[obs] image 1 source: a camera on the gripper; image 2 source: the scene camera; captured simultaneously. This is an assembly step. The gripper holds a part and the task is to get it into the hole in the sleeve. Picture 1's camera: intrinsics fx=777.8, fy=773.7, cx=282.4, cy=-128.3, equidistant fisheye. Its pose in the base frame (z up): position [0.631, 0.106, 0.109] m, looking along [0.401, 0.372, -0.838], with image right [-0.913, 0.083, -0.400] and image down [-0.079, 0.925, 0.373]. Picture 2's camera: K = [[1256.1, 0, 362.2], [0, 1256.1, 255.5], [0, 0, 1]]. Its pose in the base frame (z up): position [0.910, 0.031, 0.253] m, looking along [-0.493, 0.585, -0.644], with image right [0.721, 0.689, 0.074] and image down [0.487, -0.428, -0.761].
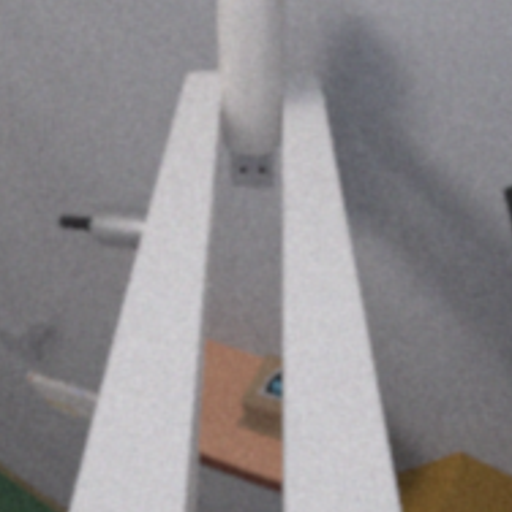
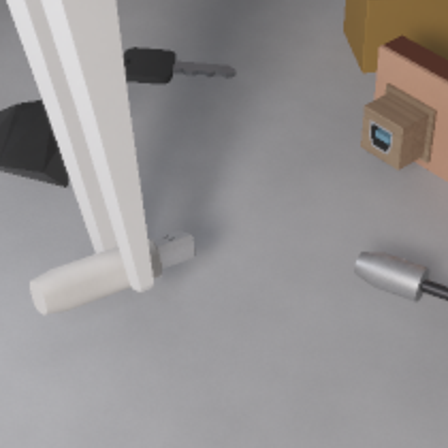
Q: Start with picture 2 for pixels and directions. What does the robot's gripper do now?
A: Tilt the part's back end 8° down in the image and 3° towards the camera, pivoting on its tip. Roll it 24° clockwise, as seen from its back end. Shift the part 0.8 mm towards the camera. Then slide it straight in.

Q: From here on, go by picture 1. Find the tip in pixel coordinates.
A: (252, 174)

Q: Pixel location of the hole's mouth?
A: (284, 385)

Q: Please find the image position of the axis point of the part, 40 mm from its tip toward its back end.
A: (251, 16)

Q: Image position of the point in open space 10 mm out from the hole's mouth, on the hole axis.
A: (281, 367)

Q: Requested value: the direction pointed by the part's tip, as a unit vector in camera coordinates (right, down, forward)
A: [-0.02, 0.88, 0.47]

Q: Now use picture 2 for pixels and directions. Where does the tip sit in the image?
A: (187, 243)

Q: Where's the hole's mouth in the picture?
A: (380, 138)

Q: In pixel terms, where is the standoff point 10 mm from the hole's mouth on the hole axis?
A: (359, 149)

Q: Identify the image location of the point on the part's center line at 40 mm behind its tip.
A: (64, 288)

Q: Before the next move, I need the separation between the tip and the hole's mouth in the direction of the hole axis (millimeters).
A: 82.6 mm

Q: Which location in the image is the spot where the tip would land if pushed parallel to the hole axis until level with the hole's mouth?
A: (379, 139)

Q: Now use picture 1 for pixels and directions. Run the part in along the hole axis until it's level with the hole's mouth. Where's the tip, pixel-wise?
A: (286, 384)

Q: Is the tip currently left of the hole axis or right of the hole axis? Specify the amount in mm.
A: Right, 0.7 mm
